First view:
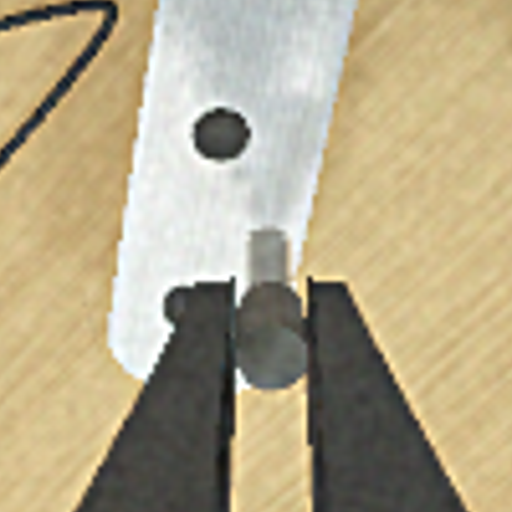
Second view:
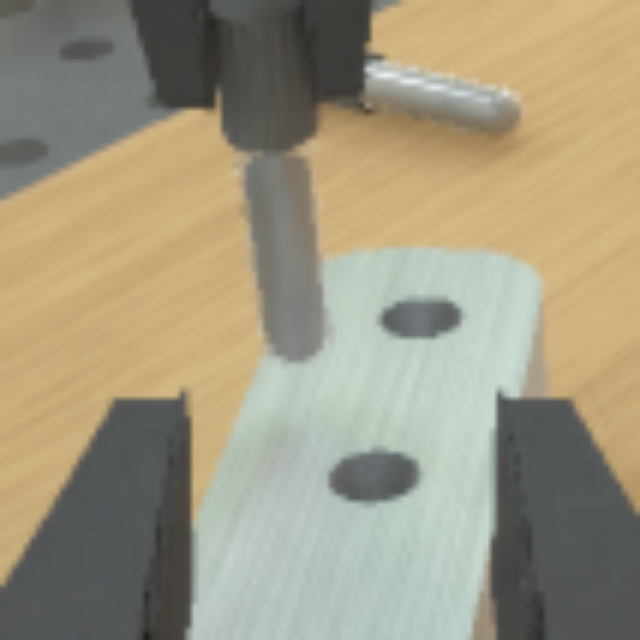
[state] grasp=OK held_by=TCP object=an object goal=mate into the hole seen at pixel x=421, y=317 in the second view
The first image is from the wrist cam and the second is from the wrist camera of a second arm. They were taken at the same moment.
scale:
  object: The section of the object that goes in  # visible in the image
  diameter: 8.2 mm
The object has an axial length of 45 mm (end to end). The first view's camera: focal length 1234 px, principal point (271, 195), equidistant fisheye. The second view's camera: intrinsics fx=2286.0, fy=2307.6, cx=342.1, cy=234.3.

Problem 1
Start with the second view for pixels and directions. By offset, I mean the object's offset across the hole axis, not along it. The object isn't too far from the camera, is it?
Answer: No, it isn't.

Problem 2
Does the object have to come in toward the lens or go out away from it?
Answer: out

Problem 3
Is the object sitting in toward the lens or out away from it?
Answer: in

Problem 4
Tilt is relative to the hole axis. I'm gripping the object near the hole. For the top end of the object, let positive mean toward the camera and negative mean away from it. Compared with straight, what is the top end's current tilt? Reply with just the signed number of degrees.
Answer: 6

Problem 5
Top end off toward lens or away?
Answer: toward

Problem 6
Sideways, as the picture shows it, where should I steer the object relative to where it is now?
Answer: Further right

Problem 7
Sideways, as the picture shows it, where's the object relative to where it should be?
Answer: Too far left

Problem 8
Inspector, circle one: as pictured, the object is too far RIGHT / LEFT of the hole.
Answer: Left
